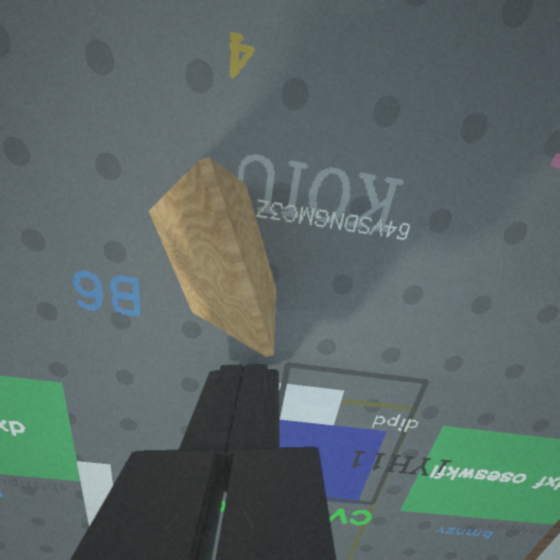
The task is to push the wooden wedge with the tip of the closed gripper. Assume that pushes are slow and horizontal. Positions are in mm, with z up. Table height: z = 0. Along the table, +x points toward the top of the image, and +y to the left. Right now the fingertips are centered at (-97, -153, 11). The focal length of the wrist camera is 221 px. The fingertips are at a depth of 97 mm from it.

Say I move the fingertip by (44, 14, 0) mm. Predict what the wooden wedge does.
It slides, and turns clockwise by about 15° (seen from above).

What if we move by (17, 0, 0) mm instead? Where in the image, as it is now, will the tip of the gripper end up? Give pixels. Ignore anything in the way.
(243, 347)

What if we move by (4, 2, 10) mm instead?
(237, 390)
